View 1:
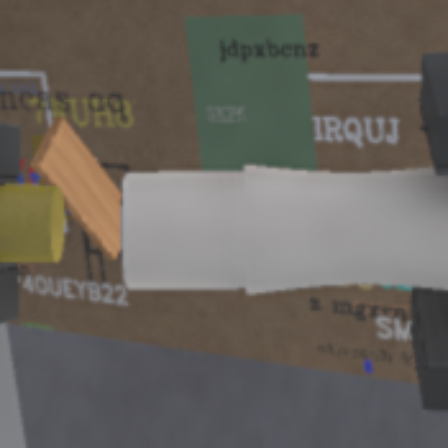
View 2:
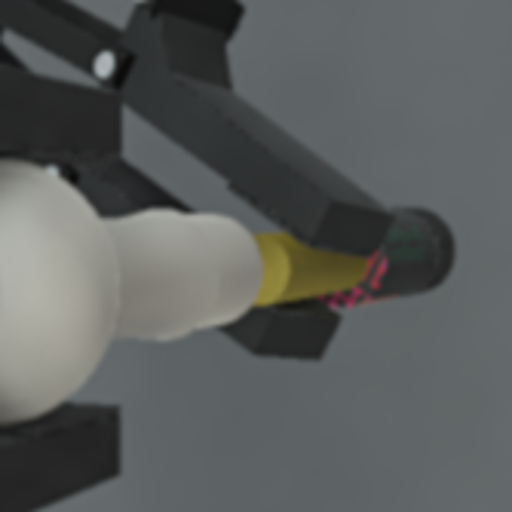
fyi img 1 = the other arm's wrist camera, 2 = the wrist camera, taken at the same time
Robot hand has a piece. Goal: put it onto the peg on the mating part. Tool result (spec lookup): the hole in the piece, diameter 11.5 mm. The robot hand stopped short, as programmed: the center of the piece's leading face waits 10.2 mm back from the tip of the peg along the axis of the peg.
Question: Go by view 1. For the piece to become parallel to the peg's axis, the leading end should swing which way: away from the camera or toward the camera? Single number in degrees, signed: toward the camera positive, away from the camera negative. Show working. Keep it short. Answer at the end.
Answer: If it were straight, the piece would be seen about 83° from end-on
It's seen about 83° from end-on
Its tail end leans 83 - 83 = 0°
Answer: 0
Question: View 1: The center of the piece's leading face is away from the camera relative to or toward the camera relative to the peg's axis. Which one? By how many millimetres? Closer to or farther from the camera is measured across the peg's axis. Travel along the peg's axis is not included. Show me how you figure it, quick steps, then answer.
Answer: View 1: leading end at (126, 230), peg at (57, 223)
View 2: leading end at (212, 269), peg at (256, 269)
Let g be the gap along the axis, d the offset away from view 1's camera, and s the offset downward in view 1
s ≈ 0.9 mm
In view 1 it looks 9.6 mm out along the axis: 0.98 g + 0.18 d = 9.6
In view 2 it looks 6.5 mm out along the axis: 0.42 g - 0.7 d + 0.58 s = 6.5
Solving: g = 10.2 mm, d = -2.4 mm
Answer: toward, 2.4 mm
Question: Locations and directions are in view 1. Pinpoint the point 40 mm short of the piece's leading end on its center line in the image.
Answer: (415, 227)
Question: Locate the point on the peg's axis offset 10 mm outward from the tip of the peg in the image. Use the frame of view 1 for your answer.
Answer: (127, 224)
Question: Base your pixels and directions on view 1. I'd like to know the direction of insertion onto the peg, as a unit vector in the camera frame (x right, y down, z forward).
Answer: [-1.00, 0.00, 0.08]
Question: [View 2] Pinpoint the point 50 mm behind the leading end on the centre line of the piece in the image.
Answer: (28, 286)
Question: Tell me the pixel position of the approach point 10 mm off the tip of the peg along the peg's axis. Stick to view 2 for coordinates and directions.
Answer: (228, 273)
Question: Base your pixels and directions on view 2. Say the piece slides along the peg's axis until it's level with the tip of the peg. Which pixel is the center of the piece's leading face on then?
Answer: (242, 266)
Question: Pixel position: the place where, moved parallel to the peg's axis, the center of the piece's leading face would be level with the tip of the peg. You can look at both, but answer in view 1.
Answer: (54, 230)
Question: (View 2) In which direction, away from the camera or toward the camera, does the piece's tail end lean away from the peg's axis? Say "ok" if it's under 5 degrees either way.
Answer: ok
